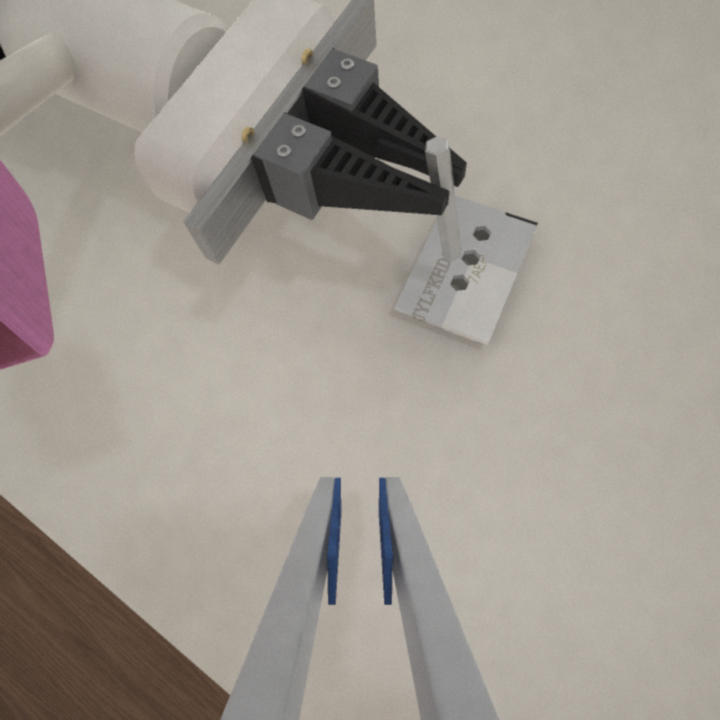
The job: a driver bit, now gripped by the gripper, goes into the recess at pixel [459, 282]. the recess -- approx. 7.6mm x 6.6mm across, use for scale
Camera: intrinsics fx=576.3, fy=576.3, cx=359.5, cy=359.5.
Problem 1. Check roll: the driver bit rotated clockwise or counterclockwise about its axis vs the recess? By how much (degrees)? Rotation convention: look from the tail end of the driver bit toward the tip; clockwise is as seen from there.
19° counterclockwise
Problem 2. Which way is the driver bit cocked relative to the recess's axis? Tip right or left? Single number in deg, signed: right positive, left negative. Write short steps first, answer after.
Tip at (452, 253)
50 mm back along its center line: (436, 145)
If it were straight, that would be at (465, 155)
The difference has a component of 30.3 px left
At about 3.69 px/mm, that's 30.3 / 3.69 = 8.2 mm
Its tail end leans asin(8.2 / 50) = 9° that way, so its tip points right
Final answer: +9
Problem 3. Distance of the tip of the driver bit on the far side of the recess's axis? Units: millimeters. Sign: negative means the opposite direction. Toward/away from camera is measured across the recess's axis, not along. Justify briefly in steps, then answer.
Tip at (452, 253), recess at (459, 282)
Gap along the axis ≈ 18.5 mm
Pushed straight in, it lands at (448, 279)
Its miss has a component of 2.0 px away from the camera
Scale that way ≈ 2.33 px/mm
Offset = 2.0 / 2.33 = 0.9 mm
Final answer: +0.9
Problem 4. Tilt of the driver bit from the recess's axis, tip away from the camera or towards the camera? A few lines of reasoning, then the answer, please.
If it were straight, the driver bit would be seen about 32° from end-on
It's seen about 36° from end-on
Its tail end leans 36 - 32 = 4° away from the camera, so its tip points towards the camera
Final answer: towards
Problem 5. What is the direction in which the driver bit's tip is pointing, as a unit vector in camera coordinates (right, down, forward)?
[0.22, 0.43, 0.87]
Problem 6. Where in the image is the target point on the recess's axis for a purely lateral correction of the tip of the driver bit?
(464, 257)
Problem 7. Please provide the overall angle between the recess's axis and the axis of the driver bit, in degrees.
10
